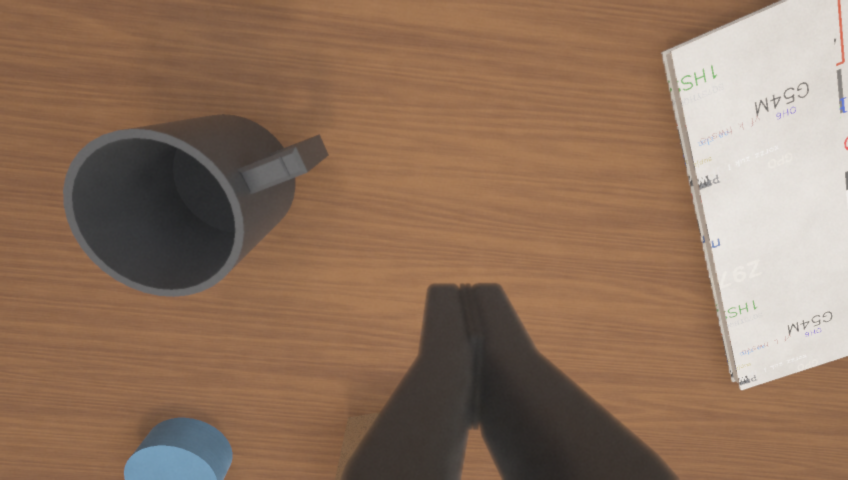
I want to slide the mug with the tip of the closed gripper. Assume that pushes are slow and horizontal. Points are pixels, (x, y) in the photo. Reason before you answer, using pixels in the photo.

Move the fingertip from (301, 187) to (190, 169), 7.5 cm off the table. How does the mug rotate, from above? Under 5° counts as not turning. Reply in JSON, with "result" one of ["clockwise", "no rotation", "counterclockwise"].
Center of mass: (216, 188)
Looking along the push, its line passes 1.9 cm right of the center of mass.
Pushing on the right turns it counterclockwise.
Answer: {"result": "counterclockwise"}
